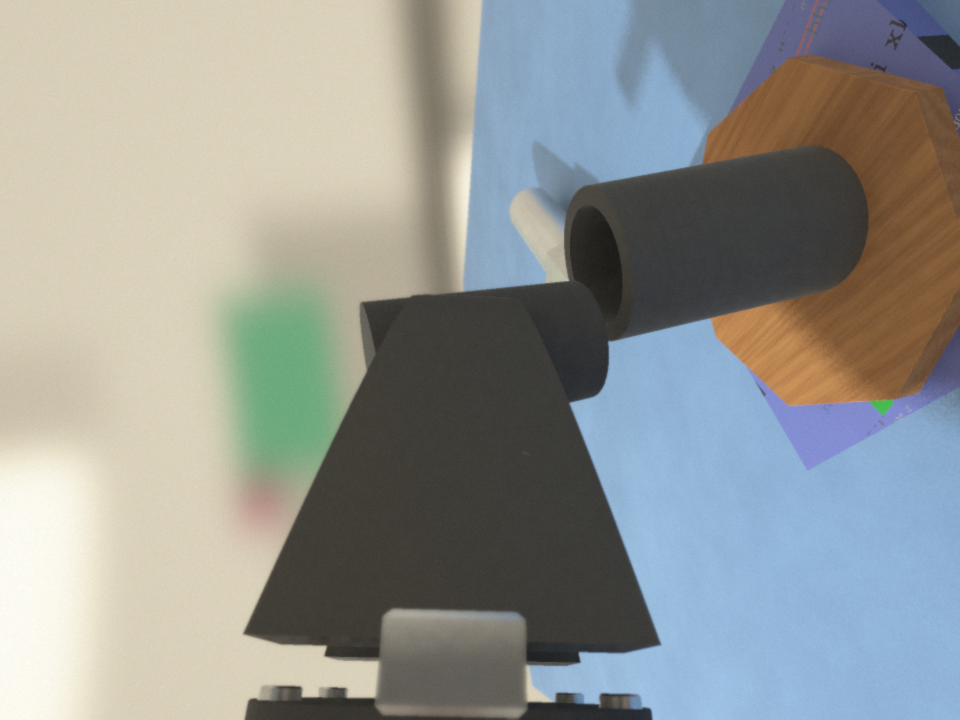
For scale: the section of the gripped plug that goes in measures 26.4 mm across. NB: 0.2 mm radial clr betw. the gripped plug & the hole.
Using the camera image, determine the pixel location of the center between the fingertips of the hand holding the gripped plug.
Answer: x=464, y=343

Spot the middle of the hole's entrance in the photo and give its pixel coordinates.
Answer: x=593, y=265

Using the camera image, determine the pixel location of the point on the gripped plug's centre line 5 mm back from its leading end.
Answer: x=557, y=343

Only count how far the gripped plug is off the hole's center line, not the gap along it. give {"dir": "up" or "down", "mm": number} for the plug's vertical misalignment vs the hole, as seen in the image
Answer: {"dir": "down", "mm": 14.9}

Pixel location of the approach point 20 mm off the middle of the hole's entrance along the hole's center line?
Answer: x=509, y=283

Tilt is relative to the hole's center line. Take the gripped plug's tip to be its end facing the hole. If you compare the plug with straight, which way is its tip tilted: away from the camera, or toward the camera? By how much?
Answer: Away from the camera, 5 degrees

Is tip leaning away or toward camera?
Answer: away

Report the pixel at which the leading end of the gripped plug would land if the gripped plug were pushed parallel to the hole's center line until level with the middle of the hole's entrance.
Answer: x=621, y=329

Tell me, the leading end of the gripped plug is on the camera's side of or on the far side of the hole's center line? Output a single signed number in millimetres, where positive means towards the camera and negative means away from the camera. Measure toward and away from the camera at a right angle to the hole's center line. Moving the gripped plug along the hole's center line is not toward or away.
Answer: +7.3

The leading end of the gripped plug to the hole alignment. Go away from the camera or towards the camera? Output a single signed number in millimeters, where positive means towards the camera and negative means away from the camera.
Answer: -7.3
